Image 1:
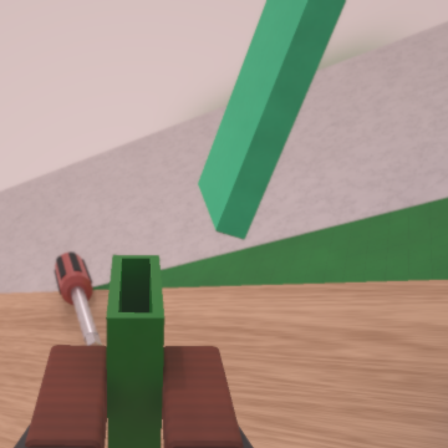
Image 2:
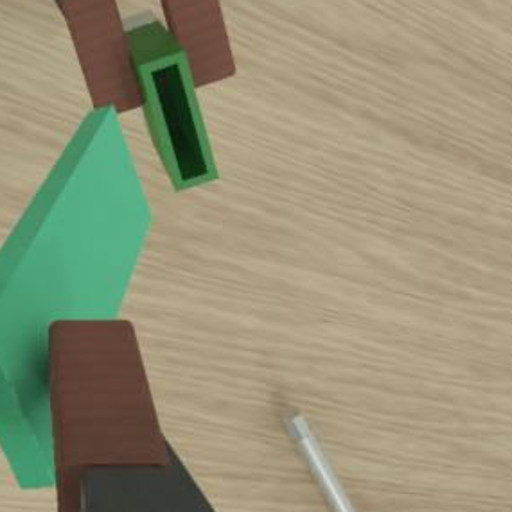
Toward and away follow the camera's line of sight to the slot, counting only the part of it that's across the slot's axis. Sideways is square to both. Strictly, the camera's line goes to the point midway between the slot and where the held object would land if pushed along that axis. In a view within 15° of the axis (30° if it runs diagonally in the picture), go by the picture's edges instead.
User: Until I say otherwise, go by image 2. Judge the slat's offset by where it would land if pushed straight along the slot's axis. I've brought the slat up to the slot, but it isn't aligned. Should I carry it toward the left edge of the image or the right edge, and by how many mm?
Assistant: The right edge, 12.9 mm

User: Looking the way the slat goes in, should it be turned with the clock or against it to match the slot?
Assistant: With it

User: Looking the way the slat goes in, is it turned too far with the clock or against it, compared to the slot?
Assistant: Against it

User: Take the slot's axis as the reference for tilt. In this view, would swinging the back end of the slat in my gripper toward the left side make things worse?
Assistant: Yes

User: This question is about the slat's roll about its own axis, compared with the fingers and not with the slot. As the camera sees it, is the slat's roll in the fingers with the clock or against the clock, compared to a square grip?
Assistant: against the clock

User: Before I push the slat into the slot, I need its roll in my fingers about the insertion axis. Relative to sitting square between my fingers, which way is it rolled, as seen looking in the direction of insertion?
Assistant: Counterclockwise

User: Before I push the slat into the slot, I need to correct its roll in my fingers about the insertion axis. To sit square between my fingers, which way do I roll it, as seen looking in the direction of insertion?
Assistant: Clockwise
